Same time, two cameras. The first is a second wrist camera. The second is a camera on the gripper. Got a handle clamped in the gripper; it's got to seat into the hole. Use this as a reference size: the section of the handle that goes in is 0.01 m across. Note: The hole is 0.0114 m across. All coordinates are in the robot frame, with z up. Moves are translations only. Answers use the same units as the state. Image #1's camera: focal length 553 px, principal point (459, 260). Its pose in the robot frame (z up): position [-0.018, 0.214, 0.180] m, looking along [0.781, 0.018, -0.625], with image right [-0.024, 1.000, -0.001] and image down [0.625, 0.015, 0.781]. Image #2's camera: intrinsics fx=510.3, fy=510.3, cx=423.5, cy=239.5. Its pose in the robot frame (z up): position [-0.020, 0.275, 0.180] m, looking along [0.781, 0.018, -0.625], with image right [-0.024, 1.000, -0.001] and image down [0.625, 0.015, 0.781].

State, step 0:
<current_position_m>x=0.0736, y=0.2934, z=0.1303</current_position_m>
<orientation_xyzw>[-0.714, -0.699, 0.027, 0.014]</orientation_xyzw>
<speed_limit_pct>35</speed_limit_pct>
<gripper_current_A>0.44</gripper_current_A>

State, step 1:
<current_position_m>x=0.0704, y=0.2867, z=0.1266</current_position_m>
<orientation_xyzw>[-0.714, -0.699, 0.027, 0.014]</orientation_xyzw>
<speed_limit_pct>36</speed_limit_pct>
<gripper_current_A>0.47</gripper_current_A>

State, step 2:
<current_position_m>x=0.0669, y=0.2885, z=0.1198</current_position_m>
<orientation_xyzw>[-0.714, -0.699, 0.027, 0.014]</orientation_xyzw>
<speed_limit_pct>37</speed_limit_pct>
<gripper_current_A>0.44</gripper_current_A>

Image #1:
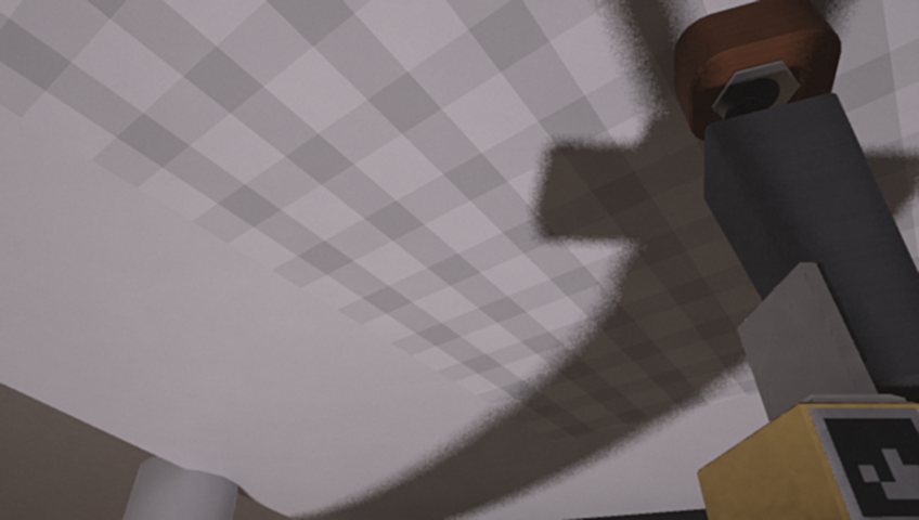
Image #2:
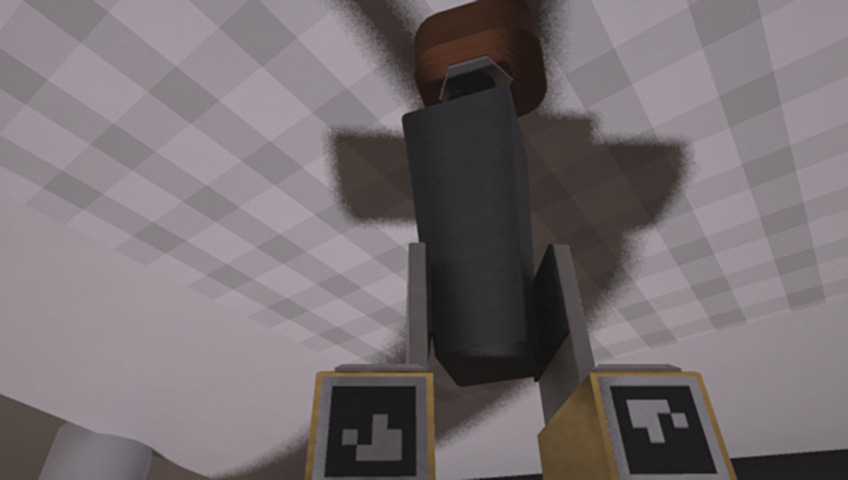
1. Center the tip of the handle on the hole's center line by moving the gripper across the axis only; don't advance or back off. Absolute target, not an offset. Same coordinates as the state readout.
x=0.0650, y=0.2919, z=0.1198
